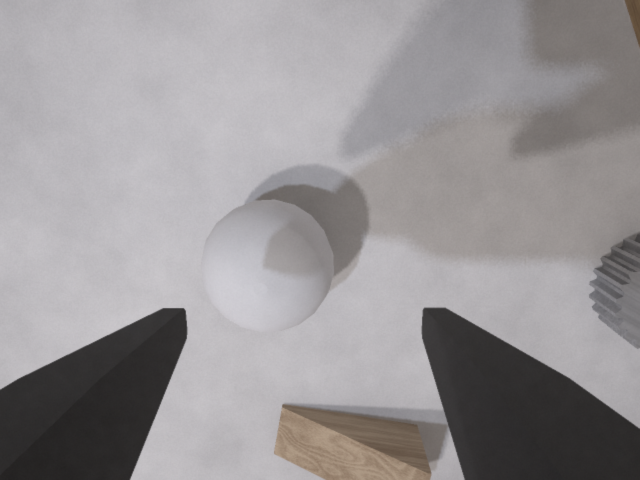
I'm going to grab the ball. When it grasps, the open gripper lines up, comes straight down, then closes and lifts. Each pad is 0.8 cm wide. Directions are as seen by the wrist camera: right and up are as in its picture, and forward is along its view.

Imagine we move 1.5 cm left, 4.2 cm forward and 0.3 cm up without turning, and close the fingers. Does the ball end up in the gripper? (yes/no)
no

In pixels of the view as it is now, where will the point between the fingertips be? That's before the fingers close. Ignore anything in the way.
[265, 295]
